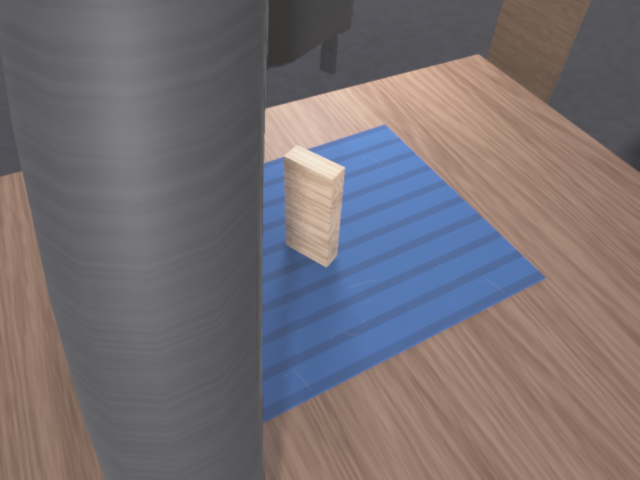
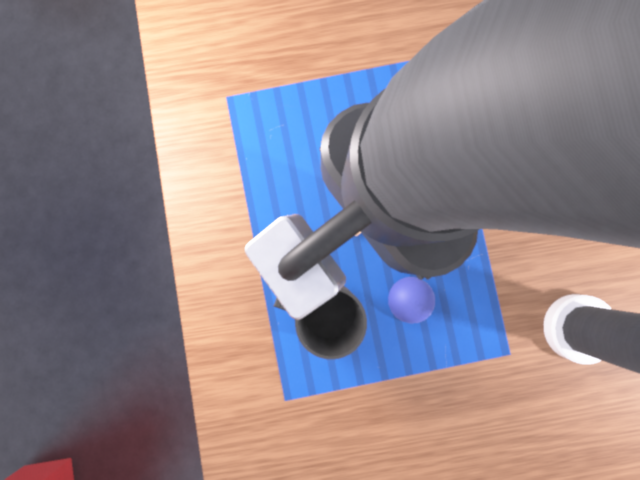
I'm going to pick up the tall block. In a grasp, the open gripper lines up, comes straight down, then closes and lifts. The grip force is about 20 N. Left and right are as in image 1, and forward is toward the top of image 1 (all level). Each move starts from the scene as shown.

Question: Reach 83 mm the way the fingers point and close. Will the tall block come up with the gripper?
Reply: Yes

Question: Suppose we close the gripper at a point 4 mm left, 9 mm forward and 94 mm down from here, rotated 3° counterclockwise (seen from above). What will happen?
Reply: It's held firmly, and lifts cleanly.

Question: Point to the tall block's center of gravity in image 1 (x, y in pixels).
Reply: (312, 209)

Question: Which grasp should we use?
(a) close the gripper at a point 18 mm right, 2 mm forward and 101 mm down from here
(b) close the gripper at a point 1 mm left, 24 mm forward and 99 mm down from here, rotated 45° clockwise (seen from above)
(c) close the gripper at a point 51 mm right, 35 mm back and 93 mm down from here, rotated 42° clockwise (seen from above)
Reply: (a)

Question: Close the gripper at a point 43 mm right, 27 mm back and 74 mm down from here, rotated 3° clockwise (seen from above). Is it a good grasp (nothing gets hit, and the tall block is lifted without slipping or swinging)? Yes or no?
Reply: Yes

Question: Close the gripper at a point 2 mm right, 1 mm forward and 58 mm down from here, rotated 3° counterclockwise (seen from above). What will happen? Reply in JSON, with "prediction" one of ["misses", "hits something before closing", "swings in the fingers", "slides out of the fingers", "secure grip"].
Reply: {"prediction": "misses"}

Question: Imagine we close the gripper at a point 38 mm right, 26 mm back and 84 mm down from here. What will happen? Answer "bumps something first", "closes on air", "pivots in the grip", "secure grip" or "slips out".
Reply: secure grip

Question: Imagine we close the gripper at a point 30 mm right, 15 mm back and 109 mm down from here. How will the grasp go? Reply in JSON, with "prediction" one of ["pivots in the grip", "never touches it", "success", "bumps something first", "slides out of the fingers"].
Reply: {"prediction": "success"}

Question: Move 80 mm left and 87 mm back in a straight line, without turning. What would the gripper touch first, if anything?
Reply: Nothing
